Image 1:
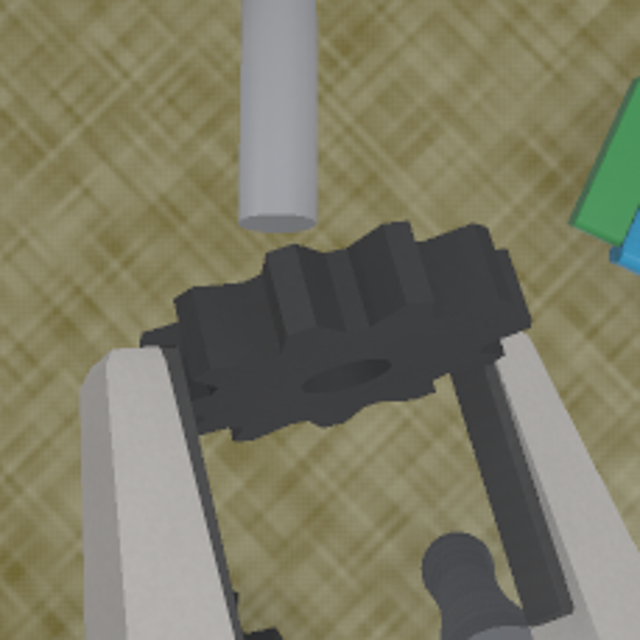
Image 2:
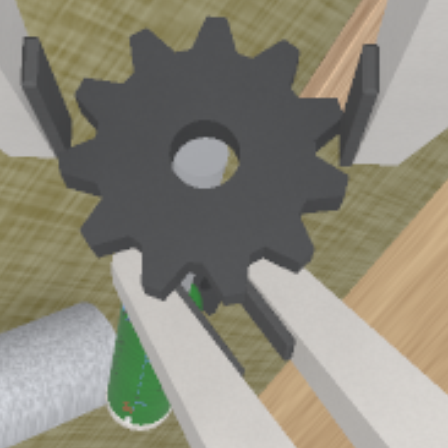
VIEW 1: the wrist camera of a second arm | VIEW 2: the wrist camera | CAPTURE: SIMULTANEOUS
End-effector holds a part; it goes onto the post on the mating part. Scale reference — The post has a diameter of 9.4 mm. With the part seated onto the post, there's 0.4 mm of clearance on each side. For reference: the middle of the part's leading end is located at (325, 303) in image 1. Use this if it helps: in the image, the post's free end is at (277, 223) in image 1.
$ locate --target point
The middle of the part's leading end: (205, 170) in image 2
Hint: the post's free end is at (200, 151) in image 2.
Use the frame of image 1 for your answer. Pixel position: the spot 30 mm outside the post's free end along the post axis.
(275, 485)
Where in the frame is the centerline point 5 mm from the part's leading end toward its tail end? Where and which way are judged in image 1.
(337, 345)
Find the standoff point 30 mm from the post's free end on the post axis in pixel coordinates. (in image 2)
(226, 42)
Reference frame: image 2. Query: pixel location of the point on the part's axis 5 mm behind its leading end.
(205, 160)
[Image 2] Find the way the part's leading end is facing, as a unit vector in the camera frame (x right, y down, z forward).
[-0.01, 0.18, 0.98]
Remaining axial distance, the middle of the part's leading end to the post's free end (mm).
11 mm
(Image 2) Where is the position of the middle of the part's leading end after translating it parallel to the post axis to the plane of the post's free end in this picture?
(196, 204)
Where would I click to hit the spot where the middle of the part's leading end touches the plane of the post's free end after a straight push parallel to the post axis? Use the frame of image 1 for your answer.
(325, 206)
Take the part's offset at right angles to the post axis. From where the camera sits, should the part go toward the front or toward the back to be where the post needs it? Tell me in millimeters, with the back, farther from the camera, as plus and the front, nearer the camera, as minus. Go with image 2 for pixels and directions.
+10 mm
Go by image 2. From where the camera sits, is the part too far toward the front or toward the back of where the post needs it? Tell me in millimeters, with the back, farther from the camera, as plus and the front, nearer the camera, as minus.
-10 mm
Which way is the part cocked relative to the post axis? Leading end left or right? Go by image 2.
right
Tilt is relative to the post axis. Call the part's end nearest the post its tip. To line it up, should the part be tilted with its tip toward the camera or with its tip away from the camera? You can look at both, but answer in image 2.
Tilt it 16° with its tip toward the camera.
